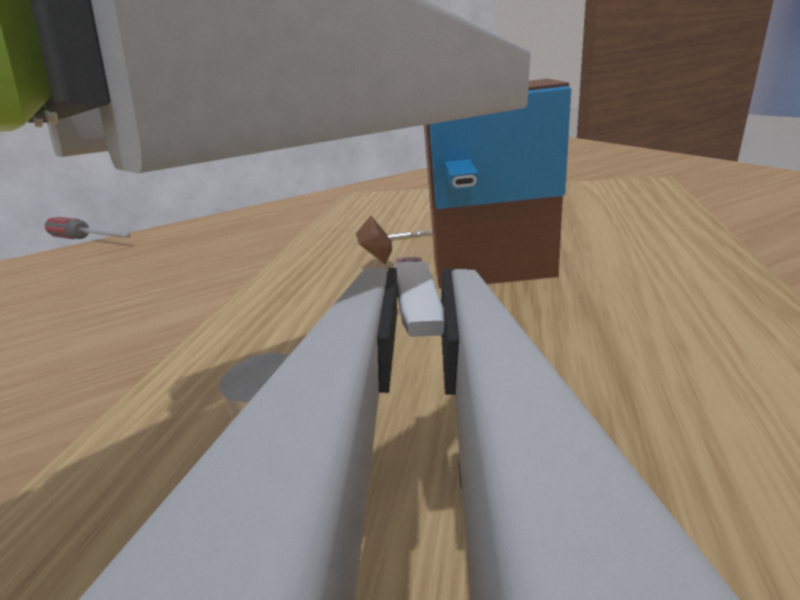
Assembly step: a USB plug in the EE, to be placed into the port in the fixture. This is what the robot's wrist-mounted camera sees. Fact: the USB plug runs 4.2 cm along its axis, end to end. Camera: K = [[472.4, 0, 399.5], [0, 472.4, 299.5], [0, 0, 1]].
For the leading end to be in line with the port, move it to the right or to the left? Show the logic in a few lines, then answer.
Leading end at (408, 260), port at (464, 181)
Gap along the axis ≈ 80.4 mm
Pushed straight in, it lands at (404, 191)
Its miss has a component of 60.2 px to the left
Scale that way ≈ 2.19 px/mm
Offset = 60.2 / 2.19 = 27.5 mm
So: Right

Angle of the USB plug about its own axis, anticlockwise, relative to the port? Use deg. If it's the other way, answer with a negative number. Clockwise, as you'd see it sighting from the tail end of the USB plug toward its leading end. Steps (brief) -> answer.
Across its leading end, its midline runs from (395, 260) to (421, 260)
Matched to the port, that would run from (395, 262) to (421, 258)
So it's rolled about 6° clockwise
So: -6

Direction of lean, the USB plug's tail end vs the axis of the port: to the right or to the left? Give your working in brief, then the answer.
Leading end at (408, 260)
30 mm back along its center line: (419, 304)
If it were straight, that would be at (411, 306)
The difference has a component of 8.7 px to the right
At about 3.88 px/mm, that's 8.7 / 3.88 = 2.2 mm
Its tail end leans asin(2.2 / 30) = 4° that way, so its leading end points to the left
So: Right

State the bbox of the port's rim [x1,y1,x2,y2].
[455, 177, 473, 184]

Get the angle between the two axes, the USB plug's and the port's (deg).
4 degrees
